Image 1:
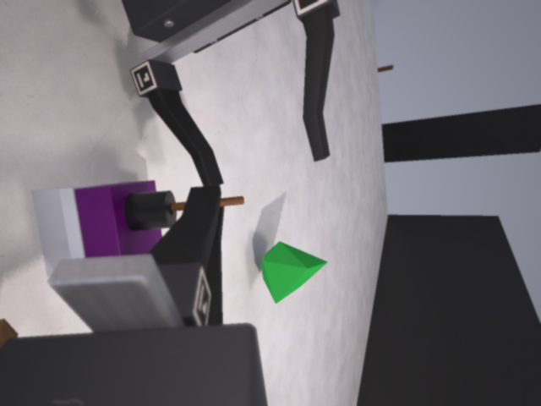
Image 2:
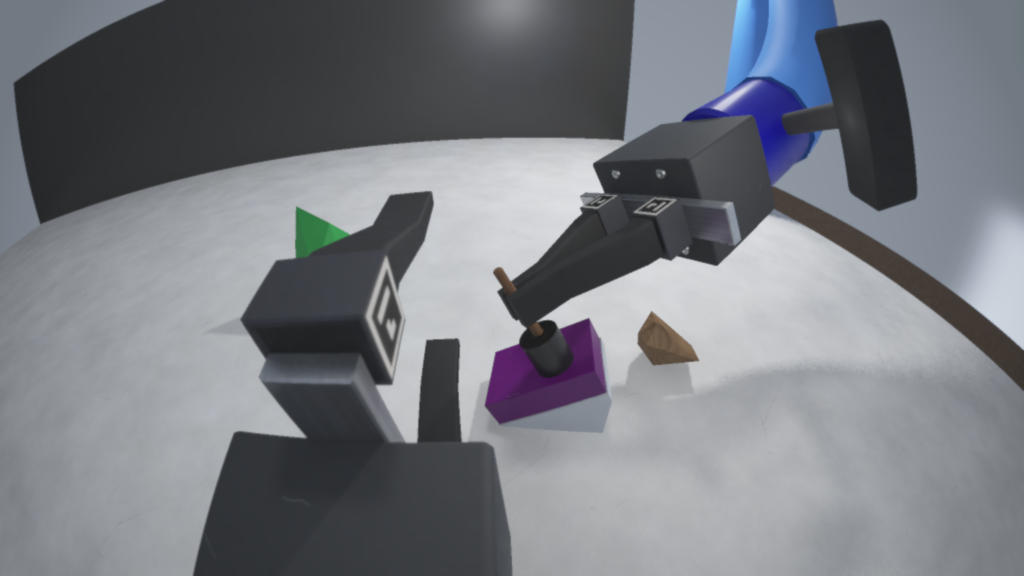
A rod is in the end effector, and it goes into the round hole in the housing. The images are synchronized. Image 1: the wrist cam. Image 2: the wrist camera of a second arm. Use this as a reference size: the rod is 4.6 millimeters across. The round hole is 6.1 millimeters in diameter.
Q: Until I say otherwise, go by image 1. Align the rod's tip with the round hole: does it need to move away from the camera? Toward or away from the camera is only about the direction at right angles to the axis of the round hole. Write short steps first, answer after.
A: Image 1: leading end at [170, 207], round hole at [171, 209]
Image 2: leading end at [539, 334], round hole at [537, 333]
Let g be the gap along the axis, d the offset away from image 1's camera, and s the offset downward in image 1
s ≈ -0.9 mm
In image 1 it looks -0.1 mm out along the axis: 0.96 g + 0.29 d = -0.1
In image 2 it looks 0.6 mm across the axis (right is positive): -0.89 d + 0.46 s = 0.6
Solving: g = 0.2 mm, d = -1.1 mm
=> yes
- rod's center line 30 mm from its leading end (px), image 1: [228, 201]
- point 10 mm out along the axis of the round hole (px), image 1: [190, 207]
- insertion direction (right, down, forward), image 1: [-1.00, 0.08, -0.04]
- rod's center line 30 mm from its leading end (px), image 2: [506, 284]
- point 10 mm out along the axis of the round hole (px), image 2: [528, 318]
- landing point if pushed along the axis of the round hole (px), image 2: [539, 334]
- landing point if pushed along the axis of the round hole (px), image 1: [170, 207]

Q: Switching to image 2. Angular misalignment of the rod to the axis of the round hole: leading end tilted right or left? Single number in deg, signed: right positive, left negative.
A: 2

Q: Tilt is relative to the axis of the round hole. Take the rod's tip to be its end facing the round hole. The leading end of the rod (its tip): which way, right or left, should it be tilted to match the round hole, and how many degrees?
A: Left, 2°
